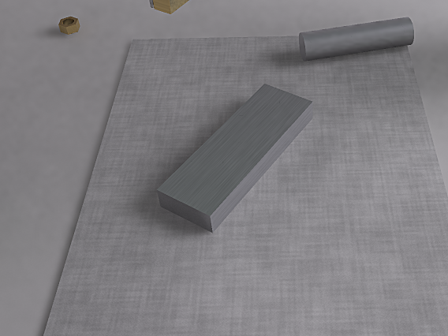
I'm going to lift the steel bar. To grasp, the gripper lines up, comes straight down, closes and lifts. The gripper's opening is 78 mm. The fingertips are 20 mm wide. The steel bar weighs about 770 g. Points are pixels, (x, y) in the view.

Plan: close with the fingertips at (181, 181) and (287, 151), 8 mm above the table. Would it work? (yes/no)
no
